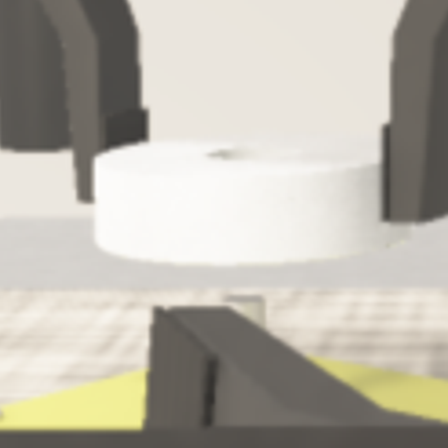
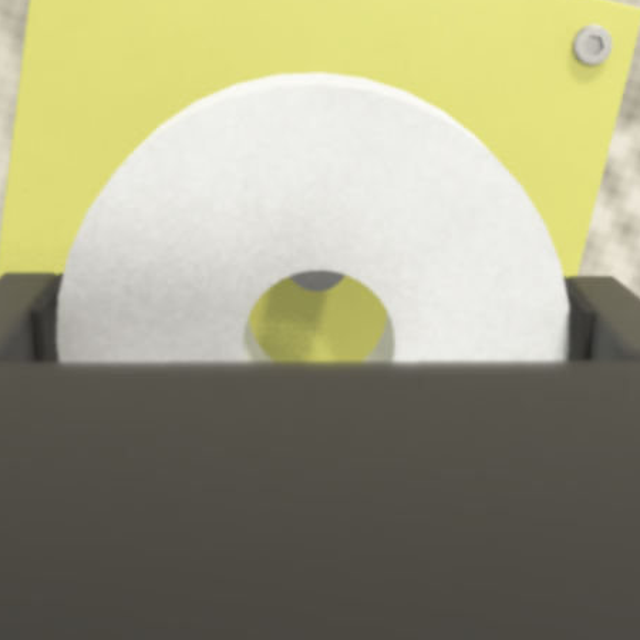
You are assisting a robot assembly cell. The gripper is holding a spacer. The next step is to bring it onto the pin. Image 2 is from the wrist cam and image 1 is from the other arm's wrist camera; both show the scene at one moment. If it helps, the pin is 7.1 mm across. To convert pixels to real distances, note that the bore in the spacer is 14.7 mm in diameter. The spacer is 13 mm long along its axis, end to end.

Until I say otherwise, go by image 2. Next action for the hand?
Shift the spacer 3.3 mm toward the top of the picture. Then push it straight on.
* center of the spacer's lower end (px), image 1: (253, 235)
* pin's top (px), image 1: (243, 298)
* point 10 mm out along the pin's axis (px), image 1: (242, 236)
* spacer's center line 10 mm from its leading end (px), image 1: (252, 172)
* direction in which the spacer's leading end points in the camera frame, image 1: [0.06, 0.96, 0.28]
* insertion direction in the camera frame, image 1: [0.06, 0.96, 0.28]
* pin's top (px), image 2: (316, 260)
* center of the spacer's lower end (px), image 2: (318, 310)
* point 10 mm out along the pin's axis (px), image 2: (317, 281)
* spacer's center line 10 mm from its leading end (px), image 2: (319, 335)
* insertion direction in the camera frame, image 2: [-0.13, -0.31, 0.94]
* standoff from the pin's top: 9.6 mm
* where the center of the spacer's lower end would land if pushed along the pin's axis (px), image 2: (317, 289)
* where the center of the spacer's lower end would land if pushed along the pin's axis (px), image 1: (253, 294)
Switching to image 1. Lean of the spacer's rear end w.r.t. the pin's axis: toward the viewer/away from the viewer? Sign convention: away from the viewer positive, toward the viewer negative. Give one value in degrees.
0
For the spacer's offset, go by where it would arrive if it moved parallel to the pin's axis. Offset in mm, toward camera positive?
-2.8 mm
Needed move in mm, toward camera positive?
2.8 mm
